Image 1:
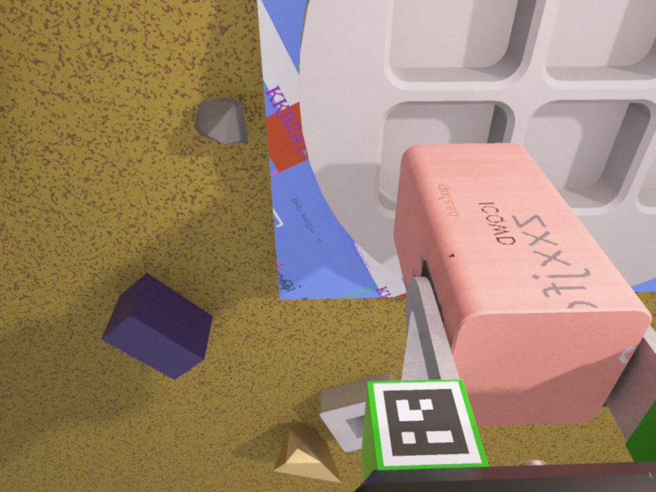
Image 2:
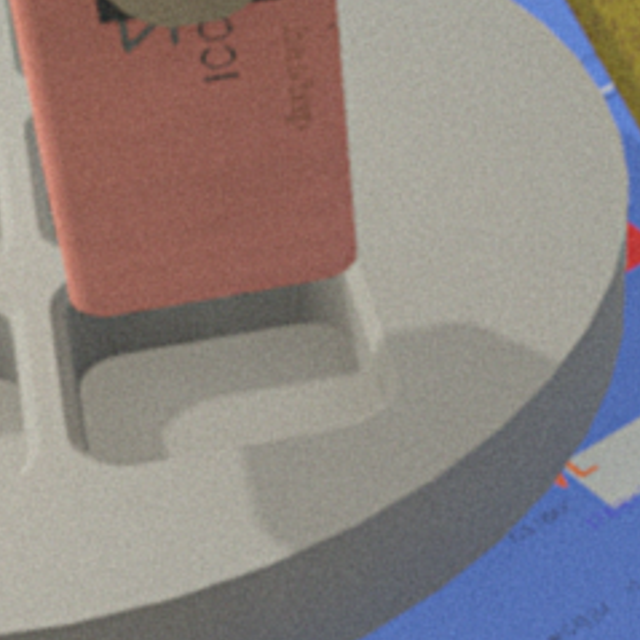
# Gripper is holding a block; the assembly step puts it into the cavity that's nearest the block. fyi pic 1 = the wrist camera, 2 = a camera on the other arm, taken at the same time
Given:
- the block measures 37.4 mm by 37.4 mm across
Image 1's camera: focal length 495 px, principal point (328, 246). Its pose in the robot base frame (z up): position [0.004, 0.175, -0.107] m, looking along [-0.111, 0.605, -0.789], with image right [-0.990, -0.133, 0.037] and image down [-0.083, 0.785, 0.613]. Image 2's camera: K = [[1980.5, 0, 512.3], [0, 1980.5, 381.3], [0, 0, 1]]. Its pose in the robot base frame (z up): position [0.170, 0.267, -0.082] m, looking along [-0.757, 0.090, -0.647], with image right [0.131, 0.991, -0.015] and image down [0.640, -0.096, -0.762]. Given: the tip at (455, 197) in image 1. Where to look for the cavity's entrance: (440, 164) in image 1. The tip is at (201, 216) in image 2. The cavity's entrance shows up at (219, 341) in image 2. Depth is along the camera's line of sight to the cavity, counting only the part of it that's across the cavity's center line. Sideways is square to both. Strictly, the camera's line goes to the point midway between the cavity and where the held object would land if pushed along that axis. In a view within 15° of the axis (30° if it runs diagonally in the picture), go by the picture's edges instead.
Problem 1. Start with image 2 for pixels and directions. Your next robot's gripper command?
It's lined up and straight, so push it straight in.
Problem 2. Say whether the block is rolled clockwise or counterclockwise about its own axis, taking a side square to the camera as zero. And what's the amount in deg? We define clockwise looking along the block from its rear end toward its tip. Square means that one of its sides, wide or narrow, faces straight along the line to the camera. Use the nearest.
counterclockwise, 3.4°
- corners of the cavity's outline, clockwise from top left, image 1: (386, 107), (513, 106), (487, 212), (377, 214)
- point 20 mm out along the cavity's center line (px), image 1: (454, 194)
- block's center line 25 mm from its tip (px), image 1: (477, 246)
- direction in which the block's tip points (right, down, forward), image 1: [-0.04, -0.61, 0.79]
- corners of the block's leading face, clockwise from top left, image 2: (53, 164), (310, 124), (361, 273), (77, 321)
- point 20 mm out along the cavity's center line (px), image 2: (202, 227)
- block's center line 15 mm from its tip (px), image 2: (187, 122)
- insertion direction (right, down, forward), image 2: [0.02, 0.76, 0.65]
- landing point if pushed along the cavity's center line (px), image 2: (219, 341)
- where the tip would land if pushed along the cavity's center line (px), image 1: (440, 164)
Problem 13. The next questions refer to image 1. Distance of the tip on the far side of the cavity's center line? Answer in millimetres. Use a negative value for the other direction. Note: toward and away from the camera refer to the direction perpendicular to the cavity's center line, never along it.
0
